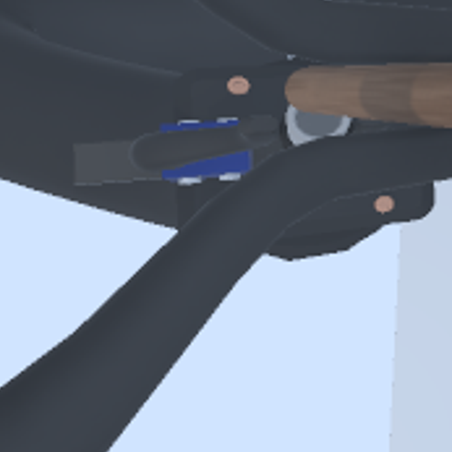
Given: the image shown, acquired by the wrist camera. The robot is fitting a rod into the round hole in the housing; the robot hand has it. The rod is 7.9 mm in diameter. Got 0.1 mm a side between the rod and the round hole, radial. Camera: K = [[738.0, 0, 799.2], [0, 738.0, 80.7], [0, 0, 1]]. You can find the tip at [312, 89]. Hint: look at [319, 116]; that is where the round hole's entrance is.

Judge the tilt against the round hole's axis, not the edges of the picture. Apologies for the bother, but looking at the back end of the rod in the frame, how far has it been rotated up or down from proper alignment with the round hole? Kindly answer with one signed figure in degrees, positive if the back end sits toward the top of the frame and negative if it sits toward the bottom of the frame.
-7°
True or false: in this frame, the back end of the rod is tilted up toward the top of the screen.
False
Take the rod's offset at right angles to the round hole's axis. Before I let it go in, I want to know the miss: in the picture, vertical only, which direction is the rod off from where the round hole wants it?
Up
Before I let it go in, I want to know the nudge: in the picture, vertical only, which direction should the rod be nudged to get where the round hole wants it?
Down
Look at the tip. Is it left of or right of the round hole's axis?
Left
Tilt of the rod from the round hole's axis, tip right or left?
Left
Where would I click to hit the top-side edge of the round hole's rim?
[321, 97]
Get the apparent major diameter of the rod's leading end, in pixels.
53 px
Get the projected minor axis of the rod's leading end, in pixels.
46 px
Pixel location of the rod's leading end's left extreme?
[285, 87]
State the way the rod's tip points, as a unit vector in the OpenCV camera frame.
[-0.74, 0.00, 0.67]
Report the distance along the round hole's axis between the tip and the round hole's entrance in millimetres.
Unclear from nearly end-on: roughly 18 to 37 mm. A look from the side would settle it.
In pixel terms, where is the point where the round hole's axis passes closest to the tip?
[323, 96]
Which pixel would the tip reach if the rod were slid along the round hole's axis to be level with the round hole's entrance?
[310, 111]
